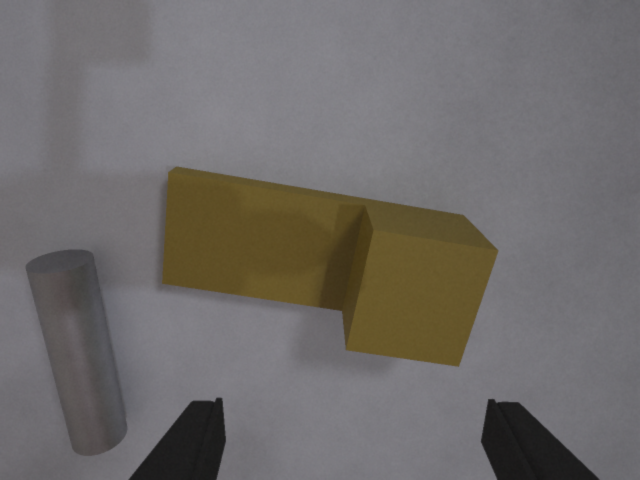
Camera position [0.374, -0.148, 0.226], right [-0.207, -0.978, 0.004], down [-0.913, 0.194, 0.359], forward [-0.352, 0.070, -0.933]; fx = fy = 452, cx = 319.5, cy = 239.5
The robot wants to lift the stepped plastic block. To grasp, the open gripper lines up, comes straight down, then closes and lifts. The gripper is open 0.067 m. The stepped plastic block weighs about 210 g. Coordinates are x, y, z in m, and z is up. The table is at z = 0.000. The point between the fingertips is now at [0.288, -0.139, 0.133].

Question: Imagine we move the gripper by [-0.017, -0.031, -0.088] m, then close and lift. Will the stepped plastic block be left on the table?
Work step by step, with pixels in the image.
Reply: Open fingertips: [338, 293] and [487, 293]
Their height above the table: 0.045 m
Way in: clear.
The fingers overlap it by 0.004 m from their tips.
Width at the pads: 0.056 m
Once gripped, the pads press on it about 10° from head-on.
Weight: about 210 g
Center of mass: [359, 265], 0.024 m horizontally from the middle of where it's gripped
The pads can hold that.
Answer: No.

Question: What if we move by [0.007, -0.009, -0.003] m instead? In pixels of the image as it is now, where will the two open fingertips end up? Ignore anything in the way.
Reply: [252, 383] and [512, 384]

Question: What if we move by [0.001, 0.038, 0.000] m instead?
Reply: [84, 439] and [339, 440]

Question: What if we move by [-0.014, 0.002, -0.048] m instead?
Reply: [254, 354] and [436, 355]

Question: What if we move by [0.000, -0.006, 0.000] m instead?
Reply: [245, 415] and [505, 416]
